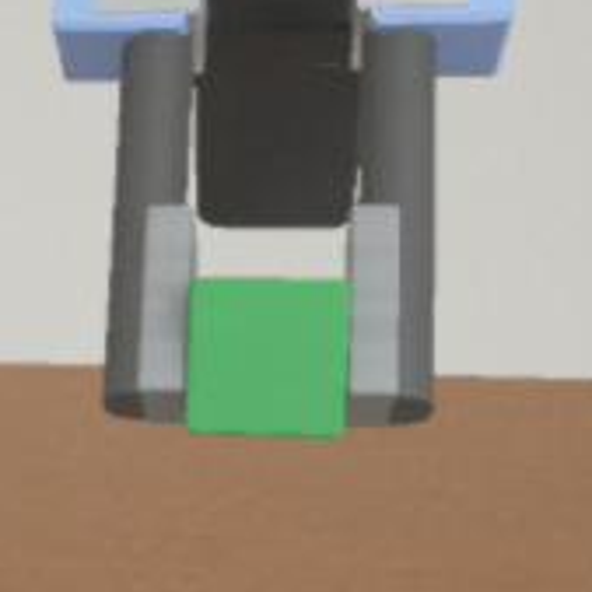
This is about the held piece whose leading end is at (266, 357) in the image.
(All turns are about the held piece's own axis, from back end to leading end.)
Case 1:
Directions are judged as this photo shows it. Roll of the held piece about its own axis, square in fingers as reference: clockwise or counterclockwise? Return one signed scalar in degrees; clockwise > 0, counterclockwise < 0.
1
